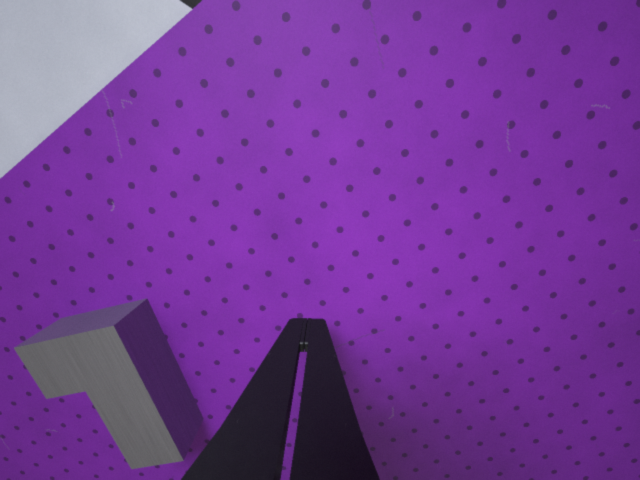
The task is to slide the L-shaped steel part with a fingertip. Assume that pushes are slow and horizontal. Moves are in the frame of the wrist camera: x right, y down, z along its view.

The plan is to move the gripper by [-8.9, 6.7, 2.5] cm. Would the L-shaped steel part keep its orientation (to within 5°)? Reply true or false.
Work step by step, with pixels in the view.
The push goes from [307, 321] to [134, 441].
In the view, it goes mostly left.
The center of mass is at [125, 377].
The push's line passes below the center of mass.
Pushing left, below the center of mass, turns it clockwise.
Answer: false
